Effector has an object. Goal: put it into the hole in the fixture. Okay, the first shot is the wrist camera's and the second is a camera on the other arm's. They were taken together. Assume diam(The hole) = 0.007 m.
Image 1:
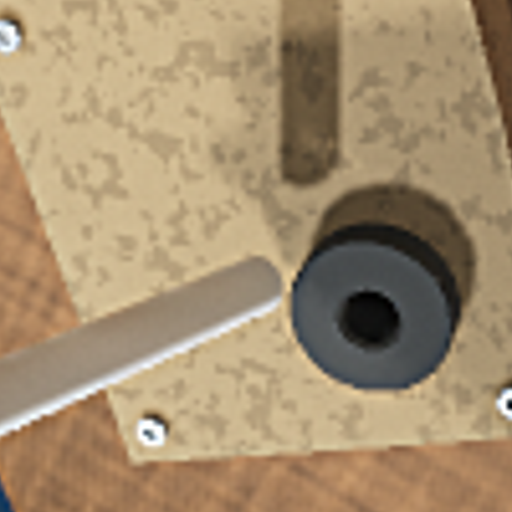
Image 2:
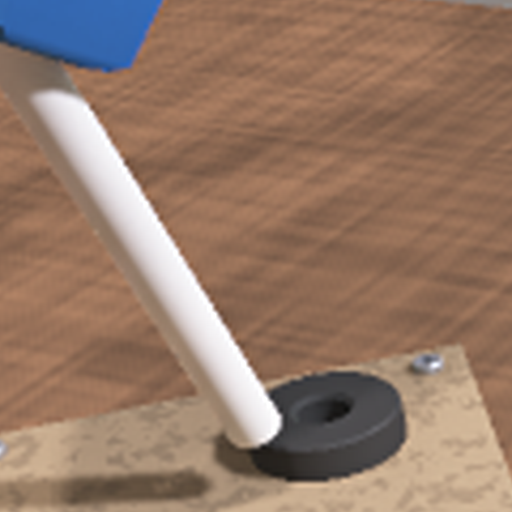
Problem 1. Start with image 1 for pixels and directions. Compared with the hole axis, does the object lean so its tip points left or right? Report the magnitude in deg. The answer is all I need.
19° right
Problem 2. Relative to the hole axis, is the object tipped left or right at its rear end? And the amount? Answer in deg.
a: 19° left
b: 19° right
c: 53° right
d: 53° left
a
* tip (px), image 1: (259, 283)
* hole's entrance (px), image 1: (369, 319)
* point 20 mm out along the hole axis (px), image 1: (326, 406)
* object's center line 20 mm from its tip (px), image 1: (151, 330)
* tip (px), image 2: (254, 427)
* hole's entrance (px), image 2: (321, 408)
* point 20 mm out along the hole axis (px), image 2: (287, 268)
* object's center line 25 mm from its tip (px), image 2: (163, 284)
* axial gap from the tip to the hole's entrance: 4.7 mm
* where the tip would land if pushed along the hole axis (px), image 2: (263, 459)
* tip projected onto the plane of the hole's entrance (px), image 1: (271, 266)
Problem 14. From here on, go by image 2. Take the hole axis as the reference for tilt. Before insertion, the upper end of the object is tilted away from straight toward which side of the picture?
Left
